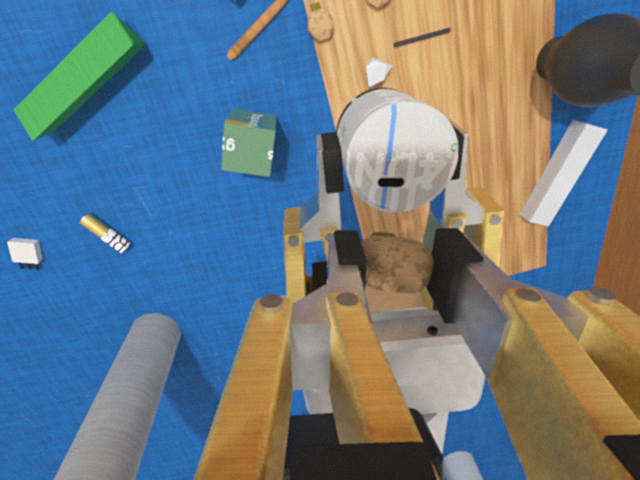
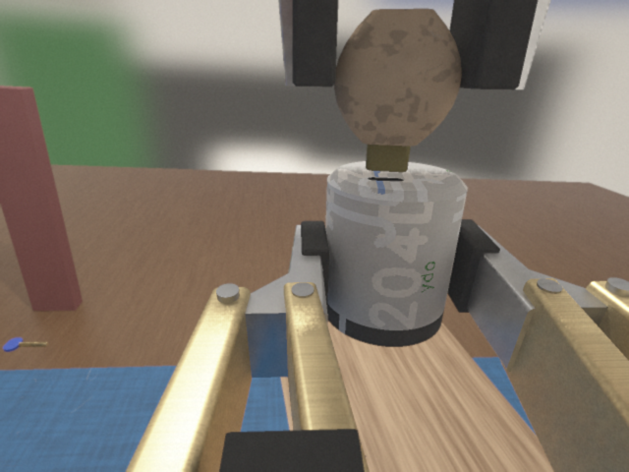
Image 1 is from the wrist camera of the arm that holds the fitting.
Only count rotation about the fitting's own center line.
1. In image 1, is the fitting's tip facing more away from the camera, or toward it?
away
